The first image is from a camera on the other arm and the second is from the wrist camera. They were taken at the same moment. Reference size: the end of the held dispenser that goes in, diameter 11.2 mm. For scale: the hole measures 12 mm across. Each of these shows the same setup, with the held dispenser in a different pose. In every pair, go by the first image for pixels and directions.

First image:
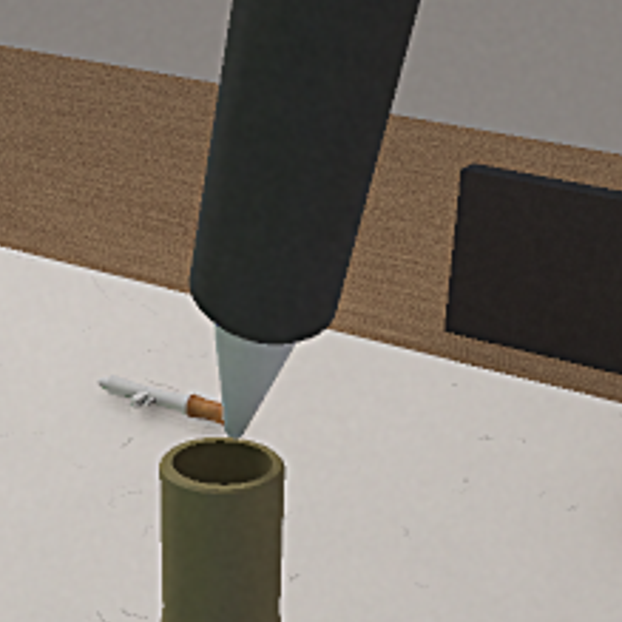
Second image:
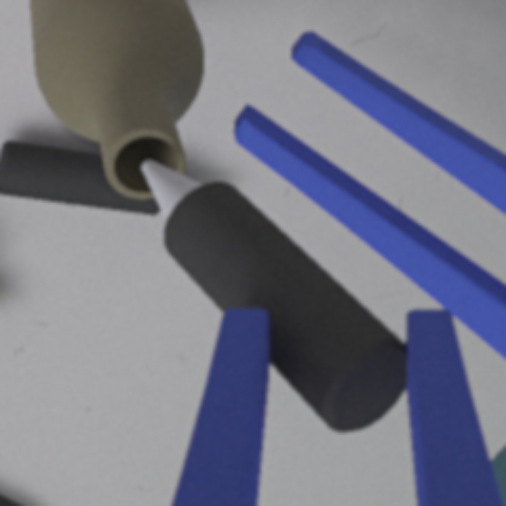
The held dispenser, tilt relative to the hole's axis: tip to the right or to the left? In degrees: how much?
Left, 8 degrees
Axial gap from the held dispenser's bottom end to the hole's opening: 4 mm

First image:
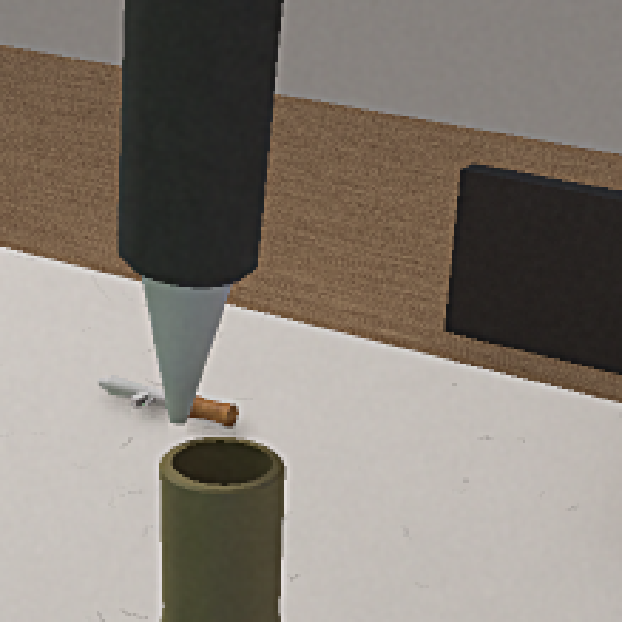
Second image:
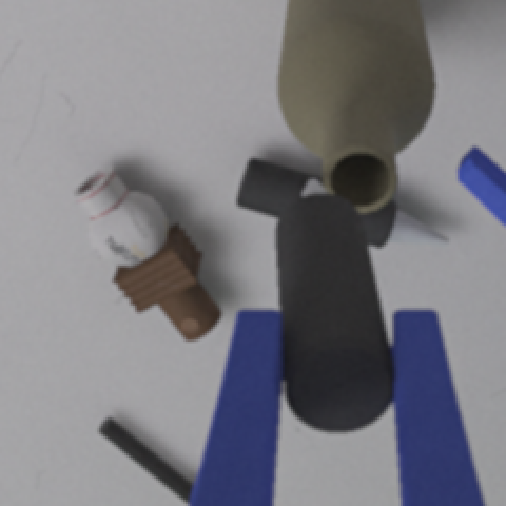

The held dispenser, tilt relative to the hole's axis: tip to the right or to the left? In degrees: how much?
Left, 4 degrees
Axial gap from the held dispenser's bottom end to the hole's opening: 2 mm
